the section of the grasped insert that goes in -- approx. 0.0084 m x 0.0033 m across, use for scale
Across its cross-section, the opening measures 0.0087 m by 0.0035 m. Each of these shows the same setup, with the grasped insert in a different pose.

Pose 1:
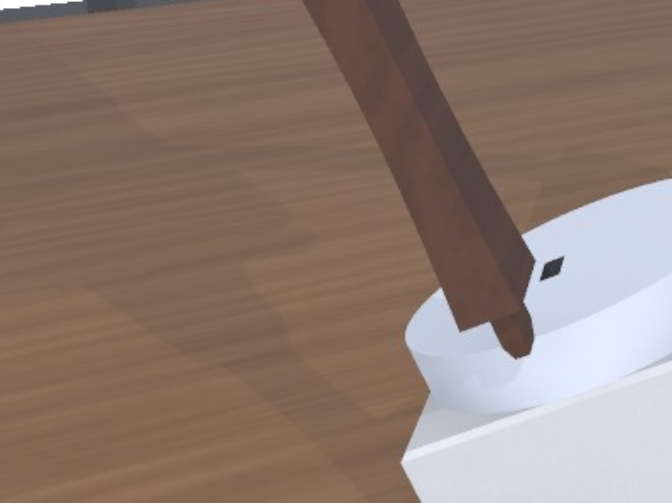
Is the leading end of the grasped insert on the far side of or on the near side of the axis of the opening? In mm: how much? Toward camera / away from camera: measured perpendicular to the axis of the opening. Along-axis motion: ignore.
31.8 mm to the near side
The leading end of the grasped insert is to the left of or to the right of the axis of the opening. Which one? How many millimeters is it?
8.8 mm left
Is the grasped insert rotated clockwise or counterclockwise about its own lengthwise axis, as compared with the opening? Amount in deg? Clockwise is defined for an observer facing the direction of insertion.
0.0°
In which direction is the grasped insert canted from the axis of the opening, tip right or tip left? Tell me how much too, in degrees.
0.2° left
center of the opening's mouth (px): (552, 268)
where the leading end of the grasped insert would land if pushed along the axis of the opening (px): (525, 349)

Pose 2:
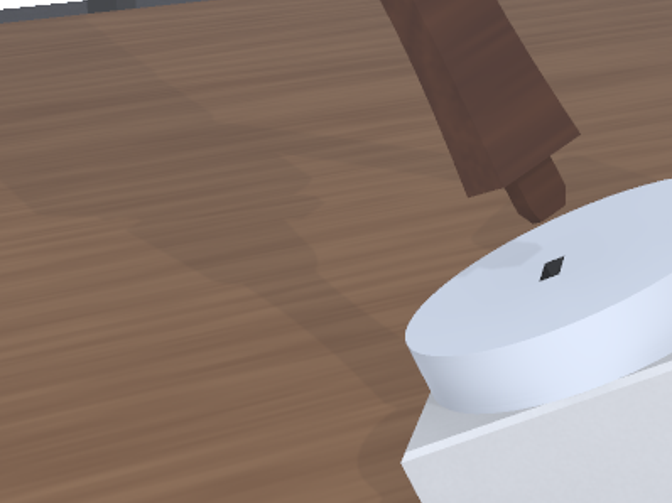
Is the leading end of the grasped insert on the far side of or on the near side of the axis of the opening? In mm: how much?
2.3 mm to the near side
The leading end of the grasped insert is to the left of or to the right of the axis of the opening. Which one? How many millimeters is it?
3.4 mm right
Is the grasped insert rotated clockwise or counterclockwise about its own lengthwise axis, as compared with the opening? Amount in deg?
36.3° clockwise
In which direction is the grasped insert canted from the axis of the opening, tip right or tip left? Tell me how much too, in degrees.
1.5° right
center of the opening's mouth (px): (552, 268)
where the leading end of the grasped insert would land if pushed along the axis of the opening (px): (573, 263)

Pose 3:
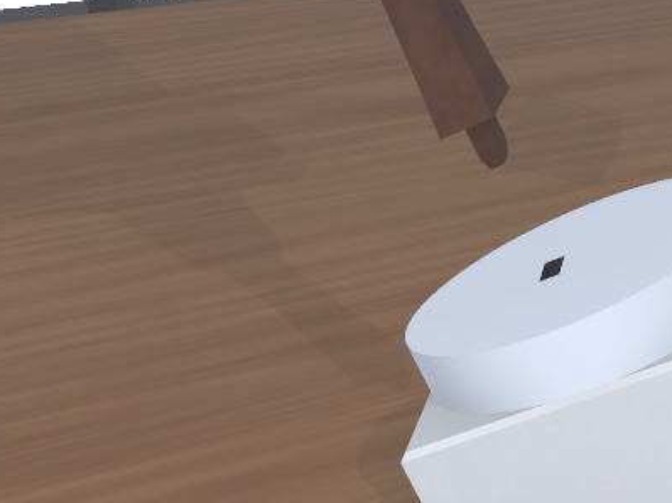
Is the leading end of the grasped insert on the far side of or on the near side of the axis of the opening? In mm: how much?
0.0 mm
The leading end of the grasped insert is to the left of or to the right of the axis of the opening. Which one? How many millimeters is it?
0.0 mm
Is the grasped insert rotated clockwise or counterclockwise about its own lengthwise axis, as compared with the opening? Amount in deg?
0.0°
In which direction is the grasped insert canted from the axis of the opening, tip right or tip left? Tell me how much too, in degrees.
0.0°
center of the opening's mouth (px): (552, 268)
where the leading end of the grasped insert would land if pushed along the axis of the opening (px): (552, 268)

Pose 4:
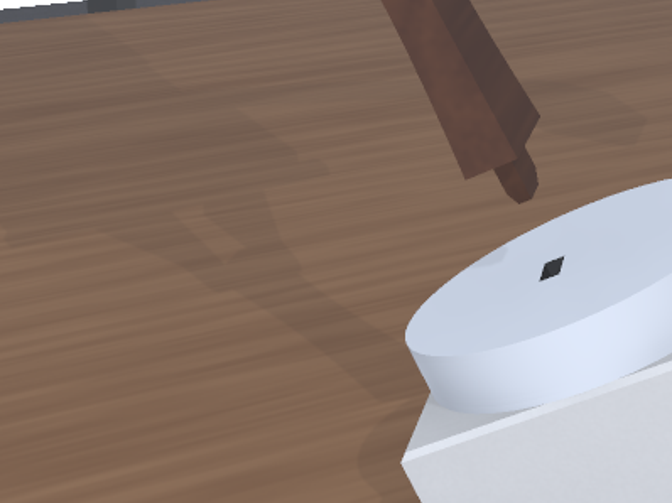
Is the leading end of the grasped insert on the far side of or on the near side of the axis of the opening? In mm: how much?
0.5 mm to the near side
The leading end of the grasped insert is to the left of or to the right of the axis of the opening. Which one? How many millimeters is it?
1.8 mm right
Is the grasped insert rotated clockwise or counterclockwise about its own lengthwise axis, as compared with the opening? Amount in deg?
6.2° clockwise
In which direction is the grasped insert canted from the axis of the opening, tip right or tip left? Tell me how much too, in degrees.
1.9° right
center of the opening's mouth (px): (552, 268)
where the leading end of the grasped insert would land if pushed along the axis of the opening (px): (562, 264)

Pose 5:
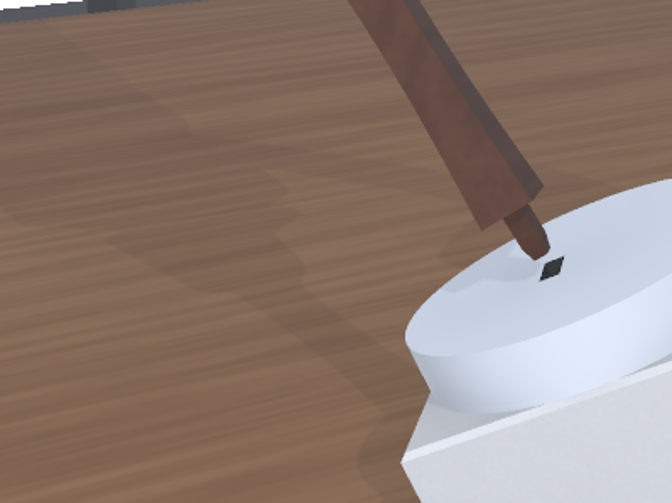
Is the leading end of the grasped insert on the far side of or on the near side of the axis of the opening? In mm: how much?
3.1 mm to the near side
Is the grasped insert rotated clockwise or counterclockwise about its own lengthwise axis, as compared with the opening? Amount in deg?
5.3° counterclockwise
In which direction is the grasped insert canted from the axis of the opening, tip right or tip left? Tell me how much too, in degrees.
5.7° right
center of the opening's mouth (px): (552, 268)
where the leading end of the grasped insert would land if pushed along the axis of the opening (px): (552, 274)

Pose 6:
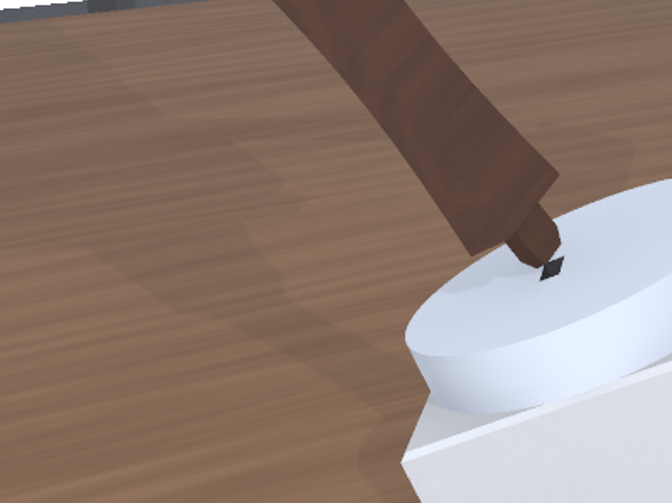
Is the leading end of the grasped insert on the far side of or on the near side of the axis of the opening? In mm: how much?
2.0 mm to the far side
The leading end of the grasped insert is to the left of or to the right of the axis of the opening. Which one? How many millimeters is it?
0.4 mm right
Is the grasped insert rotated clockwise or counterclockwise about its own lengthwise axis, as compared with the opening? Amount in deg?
25.9° clockwise
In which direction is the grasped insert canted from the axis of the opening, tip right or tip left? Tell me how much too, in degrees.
12.3° right
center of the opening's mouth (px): (552, 268)
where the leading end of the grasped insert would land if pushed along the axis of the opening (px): (553, 264)

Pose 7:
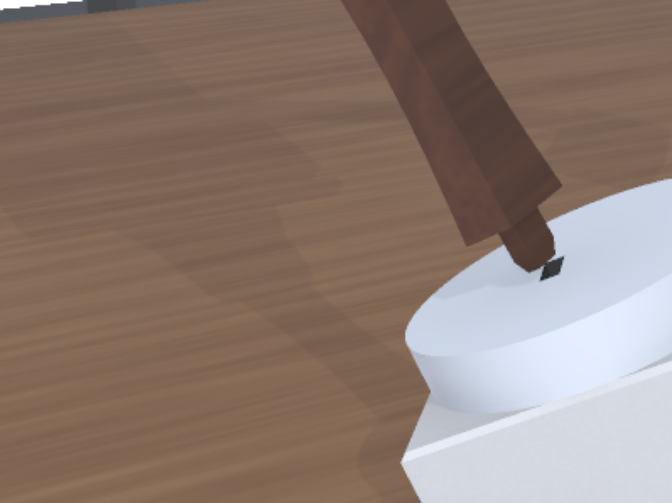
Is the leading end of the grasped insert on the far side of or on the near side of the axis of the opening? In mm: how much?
3.7 mm to the near side
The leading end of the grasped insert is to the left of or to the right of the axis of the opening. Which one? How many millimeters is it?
1.0 mm left
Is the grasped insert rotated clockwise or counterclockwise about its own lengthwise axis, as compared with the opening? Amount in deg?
18.4° clockwise
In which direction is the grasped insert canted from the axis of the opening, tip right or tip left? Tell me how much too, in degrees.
3.1° right
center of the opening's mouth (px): (552, 268)
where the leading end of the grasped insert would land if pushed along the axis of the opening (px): (548, 277)

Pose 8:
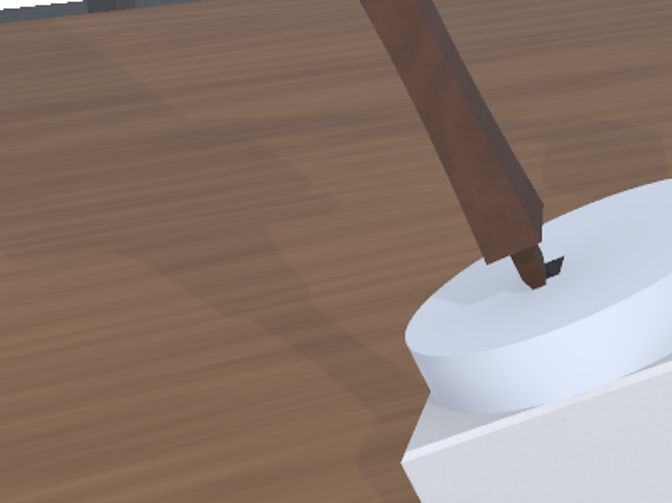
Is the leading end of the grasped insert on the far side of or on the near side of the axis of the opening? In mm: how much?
4.4 mm to the near side
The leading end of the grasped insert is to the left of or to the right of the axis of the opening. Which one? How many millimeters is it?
2.6 mm left
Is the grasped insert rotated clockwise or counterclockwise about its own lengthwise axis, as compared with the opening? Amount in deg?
4.9° counterclockwise
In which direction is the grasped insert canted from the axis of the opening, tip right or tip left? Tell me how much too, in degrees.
0.6° right
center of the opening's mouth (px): (552, 268)
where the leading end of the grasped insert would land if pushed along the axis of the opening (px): (540, 282)
